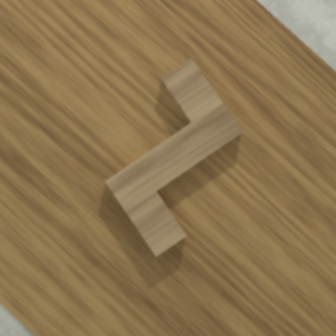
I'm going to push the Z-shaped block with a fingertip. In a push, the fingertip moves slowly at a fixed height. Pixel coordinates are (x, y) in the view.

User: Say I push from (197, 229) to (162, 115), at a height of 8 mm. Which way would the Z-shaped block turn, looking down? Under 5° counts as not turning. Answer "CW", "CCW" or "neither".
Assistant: neither
